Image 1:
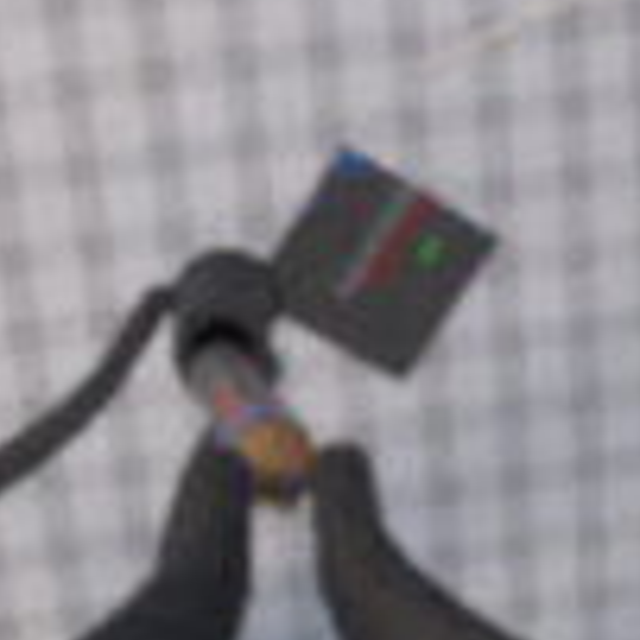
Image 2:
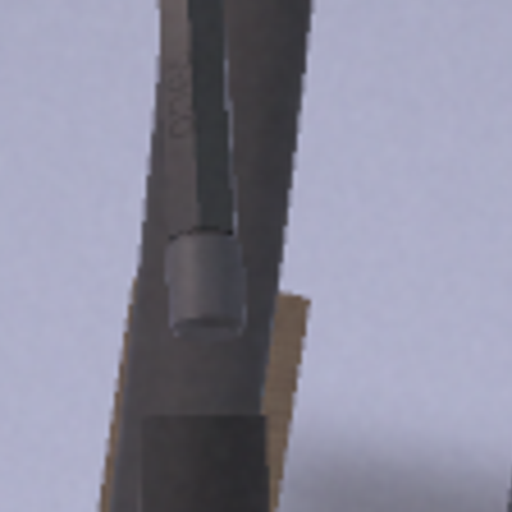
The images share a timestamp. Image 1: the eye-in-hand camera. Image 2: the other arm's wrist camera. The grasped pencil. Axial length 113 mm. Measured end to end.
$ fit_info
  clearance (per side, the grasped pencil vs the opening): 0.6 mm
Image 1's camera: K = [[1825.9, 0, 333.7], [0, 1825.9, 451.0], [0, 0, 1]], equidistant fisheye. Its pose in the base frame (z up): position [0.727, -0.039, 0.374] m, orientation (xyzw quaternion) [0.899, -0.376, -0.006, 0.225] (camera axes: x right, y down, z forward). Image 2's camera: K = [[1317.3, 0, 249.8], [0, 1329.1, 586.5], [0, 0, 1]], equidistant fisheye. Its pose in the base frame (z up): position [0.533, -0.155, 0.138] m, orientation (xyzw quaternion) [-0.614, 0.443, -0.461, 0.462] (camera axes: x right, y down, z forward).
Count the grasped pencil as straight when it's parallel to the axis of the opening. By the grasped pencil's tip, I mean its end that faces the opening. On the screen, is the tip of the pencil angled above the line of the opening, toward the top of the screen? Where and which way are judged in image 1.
No
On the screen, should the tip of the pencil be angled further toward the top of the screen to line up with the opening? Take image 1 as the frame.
Yes
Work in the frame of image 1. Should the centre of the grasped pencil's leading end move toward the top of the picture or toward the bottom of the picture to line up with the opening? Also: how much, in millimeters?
1.6 mm up
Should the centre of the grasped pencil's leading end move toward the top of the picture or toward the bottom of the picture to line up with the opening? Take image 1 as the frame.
Up
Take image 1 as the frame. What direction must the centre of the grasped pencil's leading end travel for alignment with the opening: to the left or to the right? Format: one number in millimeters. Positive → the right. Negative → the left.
0.0
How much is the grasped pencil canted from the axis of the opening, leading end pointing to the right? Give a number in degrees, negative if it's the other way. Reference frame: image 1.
-4
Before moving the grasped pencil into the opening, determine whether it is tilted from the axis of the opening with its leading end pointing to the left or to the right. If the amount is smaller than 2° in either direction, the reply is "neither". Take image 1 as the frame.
Left
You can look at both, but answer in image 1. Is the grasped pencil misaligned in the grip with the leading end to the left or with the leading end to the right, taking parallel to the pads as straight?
Left
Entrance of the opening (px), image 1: (221, 350)
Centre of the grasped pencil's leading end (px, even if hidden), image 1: (220, 377)
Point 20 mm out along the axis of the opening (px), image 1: (218, 387)
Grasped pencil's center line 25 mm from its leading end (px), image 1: (230, 393)
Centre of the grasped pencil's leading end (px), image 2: (208, 335)
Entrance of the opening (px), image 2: (202, 415)
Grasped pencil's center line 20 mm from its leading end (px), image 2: (200, 168)
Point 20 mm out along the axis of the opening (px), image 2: (199, 238)
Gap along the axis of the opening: 8.9 mm
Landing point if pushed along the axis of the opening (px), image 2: (210, 415)
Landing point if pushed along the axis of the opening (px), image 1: (222, 361)
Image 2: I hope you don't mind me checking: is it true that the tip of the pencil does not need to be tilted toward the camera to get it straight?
Yes
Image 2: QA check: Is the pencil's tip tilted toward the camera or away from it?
The tip is tilted 11° toward the camera.
